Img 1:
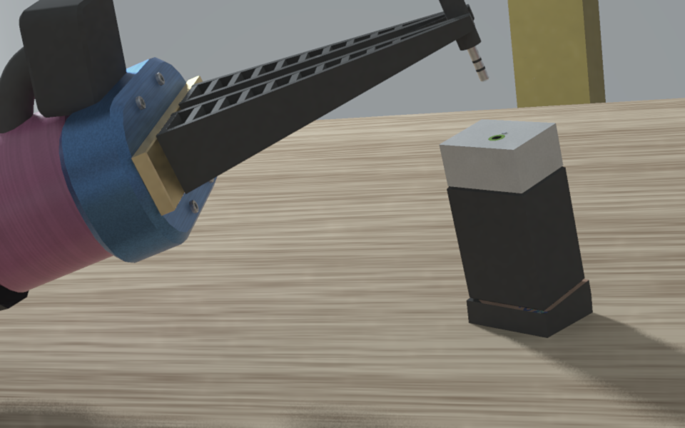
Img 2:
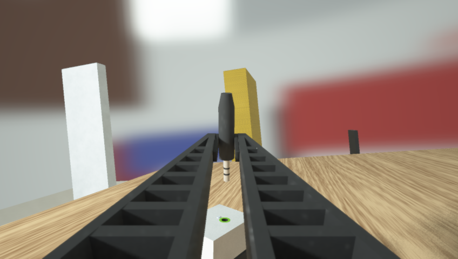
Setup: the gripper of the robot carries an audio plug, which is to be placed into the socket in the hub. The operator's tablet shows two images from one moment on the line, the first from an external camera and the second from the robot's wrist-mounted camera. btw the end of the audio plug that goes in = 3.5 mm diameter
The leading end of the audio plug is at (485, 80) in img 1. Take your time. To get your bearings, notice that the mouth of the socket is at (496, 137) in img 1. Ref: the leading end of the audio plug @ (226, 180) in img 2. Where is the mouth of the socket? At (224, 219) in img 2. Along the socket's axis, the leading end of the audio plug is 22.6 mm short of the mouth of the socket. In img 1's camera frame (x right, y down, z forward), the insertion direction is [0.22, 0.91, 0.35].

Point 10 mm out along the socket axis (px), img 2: (225, 202)
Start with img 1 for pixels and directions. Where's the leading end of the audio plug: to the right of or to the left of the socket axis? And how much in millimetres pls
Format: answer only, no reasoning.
0.1 mm left
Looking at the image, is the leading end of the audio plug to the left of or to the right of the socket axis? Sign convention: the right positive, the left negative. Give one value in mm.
-0.1
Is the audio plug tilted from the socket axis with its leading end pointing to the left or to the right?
Right
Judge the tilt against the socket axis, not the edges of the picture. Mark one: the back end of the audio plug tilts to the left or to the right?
left
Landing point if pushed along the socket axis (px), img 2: (226, 220)
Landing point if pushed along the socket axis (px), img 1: (496, 138)
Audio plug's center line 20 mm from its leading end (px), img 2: (226, 147)
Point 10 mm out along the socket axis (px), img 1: (491, 112)
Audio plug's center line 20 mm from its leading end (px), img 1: (464, 30)
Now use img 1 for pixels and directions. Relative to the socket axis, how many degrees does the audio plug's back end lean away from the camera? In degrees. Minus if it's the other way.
1
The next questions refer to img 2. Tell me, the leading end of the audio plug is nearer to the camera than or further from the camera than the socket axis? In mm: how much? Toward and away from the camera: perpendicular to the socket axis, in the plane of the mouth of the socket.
0.1 mm nearer
